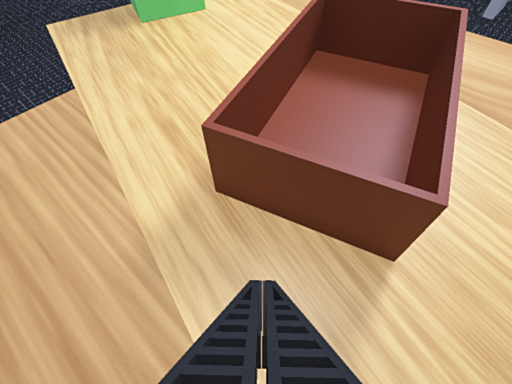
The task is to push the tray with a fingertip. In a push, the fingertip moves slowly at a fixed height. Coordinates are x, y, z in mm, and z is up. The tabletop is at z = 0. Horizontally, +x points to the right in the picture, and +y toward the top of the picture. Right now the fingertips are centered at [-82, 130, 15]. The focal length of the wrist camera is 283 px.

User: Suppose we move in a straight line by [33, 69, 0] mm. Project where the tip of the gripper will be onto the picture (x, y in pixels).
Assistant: [318, 170]

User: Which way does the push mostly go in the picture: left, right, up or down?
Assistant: up

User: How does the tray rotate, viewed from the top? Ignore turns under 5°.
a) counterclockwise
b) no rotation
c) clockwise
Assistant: b
